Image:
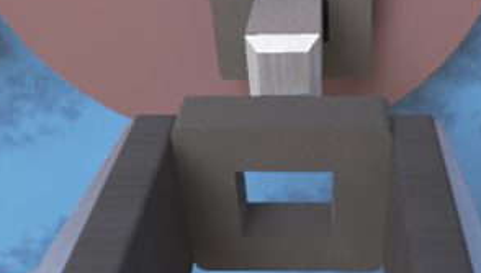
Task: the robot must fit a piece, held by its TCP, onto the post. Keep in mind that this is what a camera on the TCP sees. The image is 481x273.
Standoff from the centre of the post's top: 5.5 mm
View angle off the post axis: 30 degrees
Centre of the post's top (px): (283, 73)

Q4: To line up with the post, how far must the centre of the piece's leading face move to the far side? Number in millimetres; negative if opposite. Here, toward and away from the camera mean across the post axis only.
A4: -14.1

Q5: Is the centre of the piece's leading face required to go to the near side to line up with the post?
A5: Yes
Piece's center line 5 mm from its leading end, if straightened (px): (286, 192)
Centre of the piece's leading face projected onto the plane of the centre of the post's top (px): (290, 149)
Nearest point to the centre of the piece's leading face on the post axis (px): (281, 92)

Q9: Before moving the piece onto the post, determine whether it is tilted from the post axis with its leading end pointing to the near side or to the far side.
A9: Near side

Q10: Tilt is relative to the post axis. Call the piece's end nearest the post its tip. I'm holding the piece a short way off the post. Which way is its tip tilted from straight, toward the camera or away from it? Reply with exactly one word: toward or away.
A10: toward

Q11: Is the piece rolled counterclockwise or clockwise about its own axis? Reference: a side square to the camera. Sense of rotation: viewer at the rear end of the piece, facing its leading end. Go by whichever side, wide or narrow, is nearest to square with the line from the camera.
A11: Counterclockwise
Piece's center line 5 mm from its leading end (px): (286, 194)
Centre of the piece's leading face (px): (288, 171)
